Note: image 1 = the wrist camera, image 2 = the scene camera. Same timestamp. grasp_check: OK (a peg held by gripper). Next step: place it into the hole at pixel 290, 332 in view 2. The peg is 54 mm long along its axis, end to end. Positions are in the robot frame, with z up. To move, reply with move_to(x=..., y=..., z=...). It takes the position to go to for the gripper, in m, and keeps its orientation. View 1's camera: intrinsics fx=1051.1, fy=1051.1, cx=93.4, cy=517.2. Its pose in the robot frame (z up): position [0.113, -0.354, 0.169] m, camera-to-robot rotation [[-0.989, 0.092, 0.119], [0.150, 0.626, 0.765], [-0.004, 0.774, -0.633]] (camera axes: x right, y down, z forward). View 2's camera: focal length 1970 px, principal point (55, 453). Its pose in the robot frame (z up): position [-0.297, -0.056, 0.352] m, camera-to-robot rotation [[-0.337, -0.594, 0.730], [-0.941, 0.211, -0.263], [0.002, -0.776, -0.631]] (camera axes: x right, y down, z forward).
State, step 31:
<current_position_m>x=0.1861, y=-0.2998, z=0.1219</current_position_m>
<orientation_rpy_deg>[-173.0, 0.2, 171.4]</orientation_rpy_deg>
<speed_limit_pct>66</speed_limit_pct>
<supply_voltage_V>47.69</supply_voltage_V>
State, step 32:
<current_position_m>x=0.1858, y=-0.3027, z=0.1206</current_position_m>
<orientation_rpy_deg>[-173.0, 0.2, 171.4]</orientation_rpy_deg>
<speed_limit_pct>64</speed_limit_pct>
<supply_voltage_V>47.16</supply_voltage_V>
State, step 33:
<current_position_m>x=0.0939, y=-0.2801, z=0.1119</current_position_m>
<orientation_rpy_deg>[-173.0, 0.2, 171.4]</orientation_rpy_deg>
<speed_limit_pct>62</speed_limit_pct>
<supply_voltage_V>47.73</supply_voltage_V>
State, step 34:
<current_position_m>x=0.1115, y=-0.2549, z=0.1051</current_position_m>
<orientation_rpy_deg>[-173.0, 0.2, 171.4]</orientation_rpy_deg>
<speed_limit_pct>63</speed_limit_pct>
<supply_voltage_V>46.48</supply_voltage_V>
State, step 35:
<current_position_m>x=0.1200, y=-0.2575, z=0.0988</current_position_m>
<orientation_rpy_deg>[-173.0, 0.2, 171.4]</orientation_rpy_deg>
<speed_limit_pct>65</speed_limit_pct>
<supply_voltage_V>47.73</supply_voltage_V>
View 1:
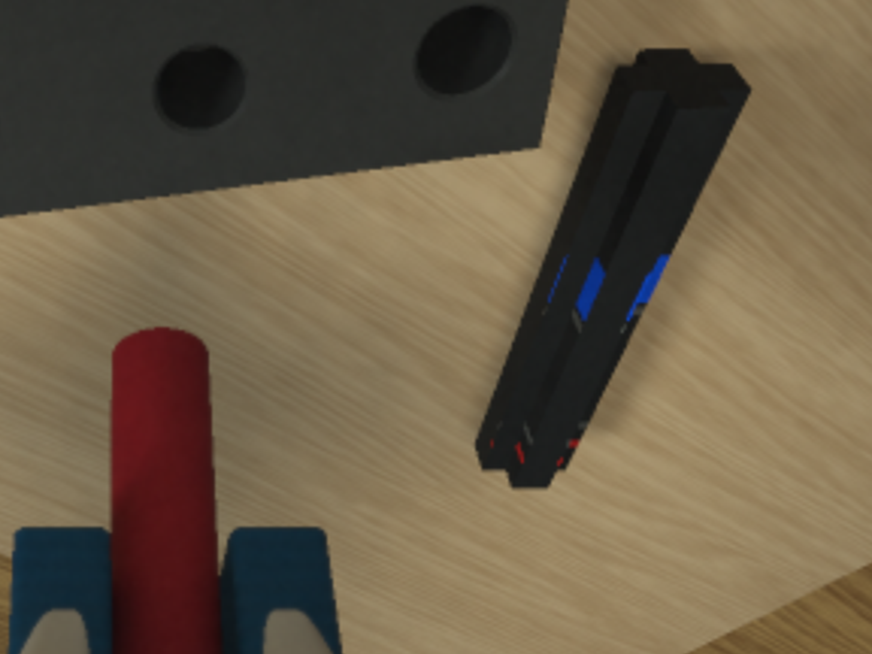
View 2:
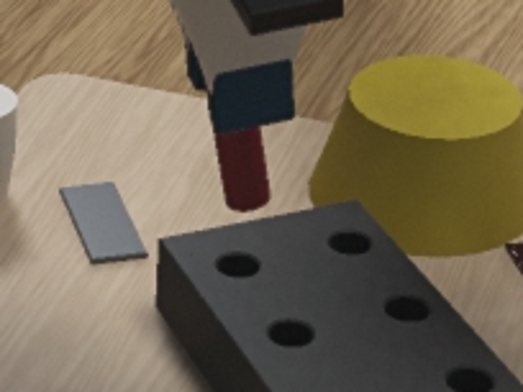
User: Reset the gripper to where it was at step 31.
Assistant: move_to(x=0.1861, y=-0.2998, z=0.1219)
